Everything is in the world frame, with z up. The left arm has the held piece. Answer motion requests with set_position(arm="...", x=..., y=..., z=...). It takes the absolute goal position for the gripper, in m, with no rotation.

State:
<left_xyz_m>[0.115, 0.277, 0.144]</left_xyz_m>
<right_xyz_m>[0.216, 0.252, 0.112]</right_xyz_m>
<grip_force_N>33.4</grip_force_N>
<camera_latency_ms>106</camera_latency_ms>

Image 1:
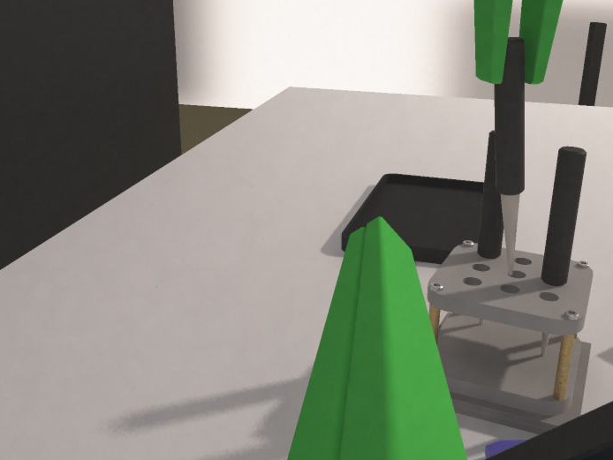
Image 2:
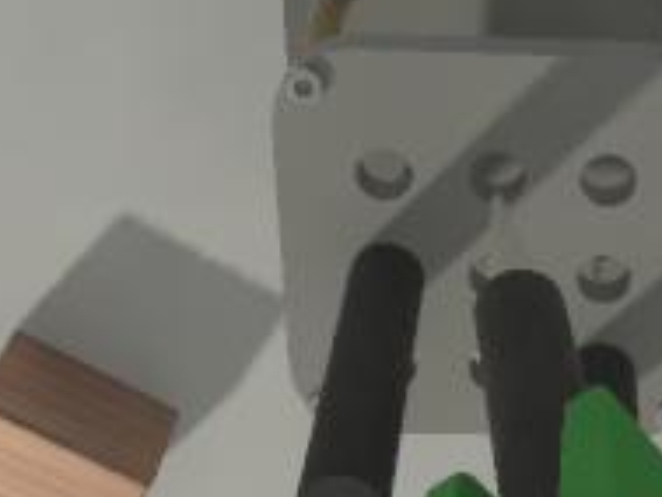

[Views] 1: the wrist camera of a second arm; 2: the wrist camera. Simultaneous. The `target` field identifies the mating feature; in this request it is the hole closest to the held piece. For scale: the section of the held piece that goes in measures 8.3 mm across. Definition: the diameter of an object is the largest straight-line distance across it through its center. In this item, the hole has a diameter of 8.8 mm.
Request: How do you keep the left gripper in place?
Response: set_position(arm="left", x=0.115, y=0.277, z=0.144)
